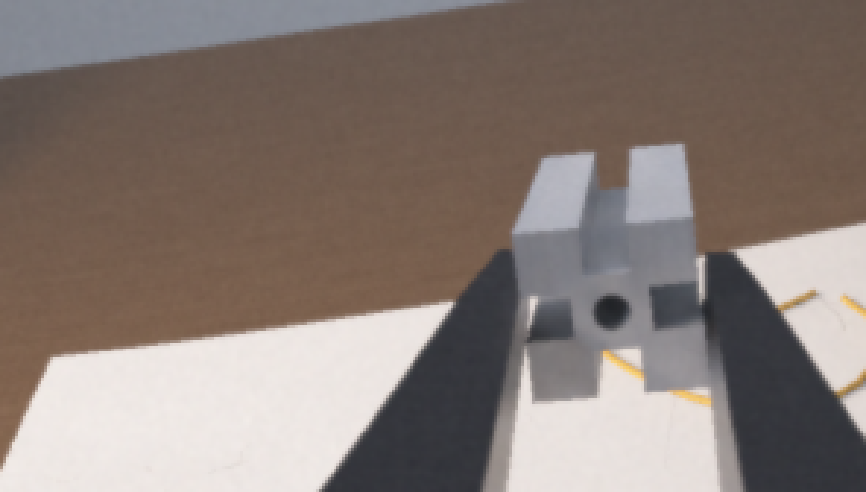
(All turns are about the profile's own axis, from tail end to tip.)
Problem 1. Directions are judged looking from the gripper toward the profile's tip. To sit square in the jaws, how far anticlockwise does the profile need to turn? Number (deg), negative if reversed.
-7

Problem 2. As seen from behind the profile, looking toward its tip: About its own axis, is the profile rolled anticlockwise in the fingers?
yes
